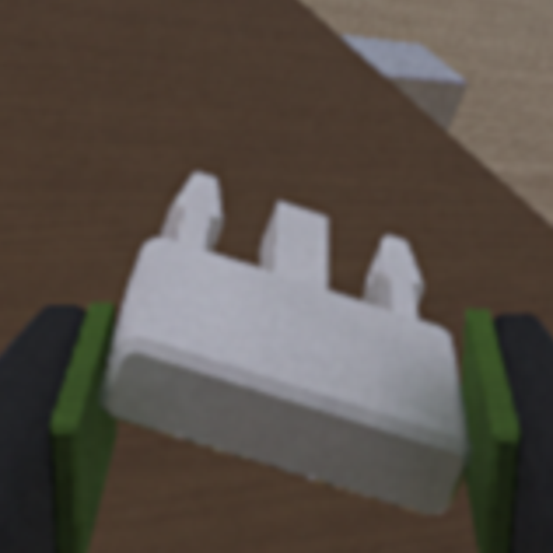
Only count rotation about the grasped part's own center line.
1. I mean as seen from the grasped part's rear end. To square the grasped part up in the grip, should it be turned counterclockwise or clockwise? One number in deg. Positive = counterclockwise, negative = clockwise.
19

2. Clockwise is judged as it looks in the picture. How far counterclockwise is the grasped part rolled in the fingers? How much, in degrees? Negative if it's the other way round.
-19

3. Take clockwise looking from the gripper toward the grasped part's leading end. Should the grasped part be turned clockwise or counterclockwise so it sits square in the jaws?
Counterclockwise

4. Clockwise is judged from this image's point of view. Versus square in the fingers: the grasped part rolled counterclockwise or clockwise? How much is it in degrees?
19 deg clockwise
